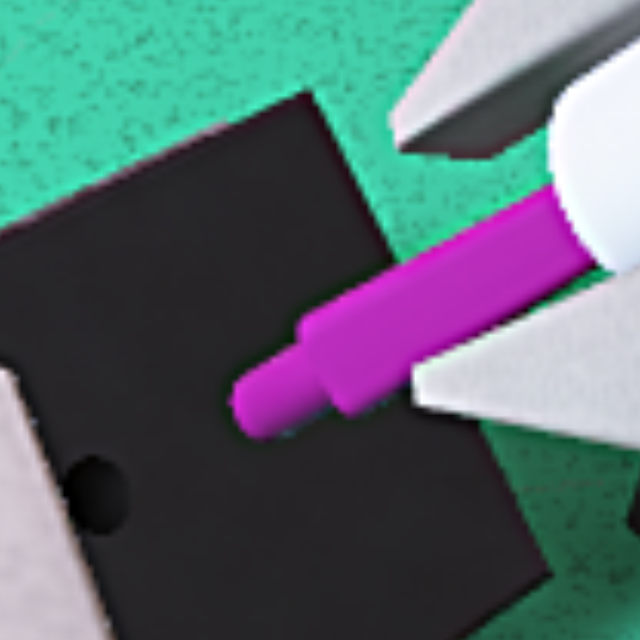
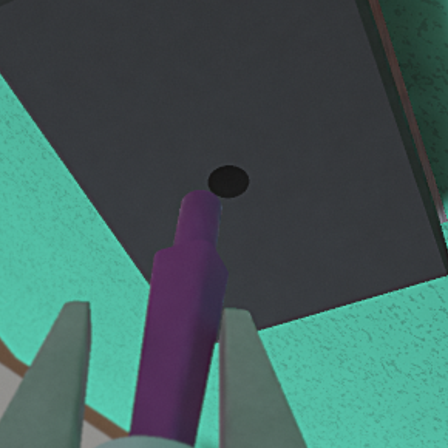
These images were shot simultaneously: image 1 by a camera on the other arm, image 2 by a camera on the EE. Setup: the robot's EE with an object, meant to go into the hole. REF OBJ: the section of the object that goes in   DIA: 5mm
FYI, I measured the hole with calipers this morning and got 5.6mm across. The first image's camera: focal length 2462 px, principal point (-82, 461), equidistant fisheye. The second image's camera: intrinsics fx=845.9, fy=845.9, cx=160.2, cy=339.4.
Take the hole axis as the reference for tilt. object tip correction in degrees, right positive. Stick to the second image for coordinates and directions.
-6
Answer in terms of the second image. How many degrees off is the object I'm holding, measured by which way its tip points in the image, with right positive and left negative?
6°
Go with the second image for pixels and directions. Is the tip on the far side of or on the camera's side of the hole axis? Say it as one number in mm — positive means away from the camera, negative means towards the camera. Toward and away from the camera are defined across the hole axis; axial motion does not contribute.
-6.3
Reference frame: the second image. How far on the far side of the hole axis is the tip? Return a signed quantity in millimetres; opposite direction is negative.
-6.3
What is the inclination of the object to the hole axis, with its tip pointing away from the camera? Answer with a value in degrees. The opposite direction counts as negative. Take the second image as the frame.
1
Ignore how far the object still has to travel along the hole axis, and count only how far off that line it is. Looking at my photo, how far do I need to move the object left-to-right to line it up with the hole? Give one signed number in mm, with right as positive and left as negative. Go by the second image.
+3.4 mm
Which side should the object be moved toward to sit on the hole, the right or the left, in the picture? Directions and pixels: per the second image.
right
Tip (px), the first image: (261, 407)
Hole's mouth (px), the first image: (97, 495)
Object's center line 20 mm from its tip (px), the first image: (440, 303)
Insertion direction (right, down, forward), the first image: [-0.44, 0.19, 0.88]
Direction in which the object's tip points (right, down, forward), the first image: [-0.43, 0.30, 0.85]
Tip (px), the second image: (201, 205)
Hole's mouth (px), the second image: (228, 182)
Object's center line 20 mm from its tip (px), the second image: (181, 327)
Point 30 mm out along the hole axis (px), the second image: (233, 351)
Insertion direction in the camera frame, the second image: [0.03, -0.75, 0.66]
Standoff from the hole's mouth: 12.2 mm
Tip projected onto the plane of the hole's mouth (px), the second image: (201, 144)
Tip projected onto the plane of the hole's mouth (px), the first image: (166, 444)
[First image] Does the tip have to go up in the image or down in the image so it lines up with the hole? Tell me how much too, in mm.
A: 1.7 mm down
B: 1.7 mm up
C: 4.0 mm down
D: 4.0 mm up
A
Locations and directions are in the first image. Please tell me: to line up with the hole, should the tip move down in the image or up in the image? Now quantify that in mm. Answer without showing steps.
1.7 mm down
